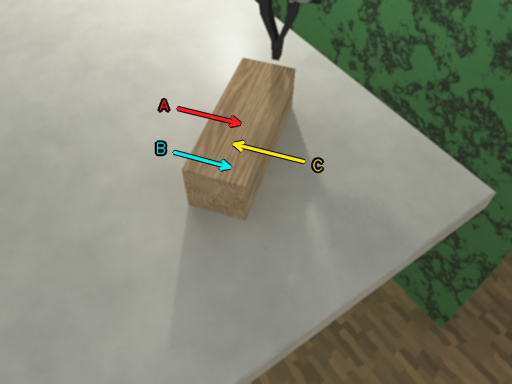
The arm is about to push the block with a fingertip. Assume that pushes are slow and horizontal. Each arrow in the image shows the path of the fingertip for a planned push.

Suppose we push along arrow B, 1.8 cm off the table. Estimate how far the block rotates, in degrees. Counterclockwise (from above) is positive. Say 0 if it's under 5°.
22

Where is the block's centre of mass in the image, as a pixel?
(244, 134)
